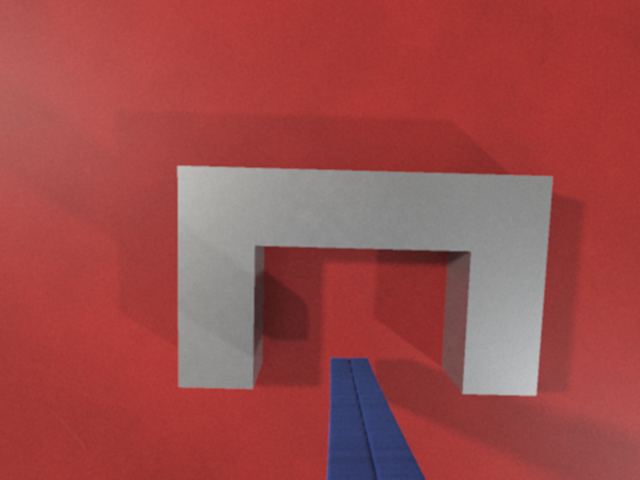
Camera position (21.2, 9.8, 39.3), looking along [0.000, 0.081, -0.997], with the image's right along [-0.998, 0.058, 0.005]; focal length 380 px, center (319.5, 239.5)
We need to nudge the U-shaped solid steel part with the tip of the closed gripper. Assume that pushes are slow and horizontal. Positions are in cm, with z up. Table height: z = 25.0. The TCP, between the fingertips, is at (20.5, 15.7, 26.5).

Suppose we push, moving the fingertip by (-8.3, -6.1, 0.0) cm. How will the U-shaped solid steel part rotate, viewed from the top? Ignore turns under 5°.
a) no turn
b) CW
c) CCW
c

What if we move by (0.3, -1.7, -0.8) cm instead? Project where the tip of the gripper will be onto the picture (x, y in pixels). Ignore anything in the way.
(336, 323)
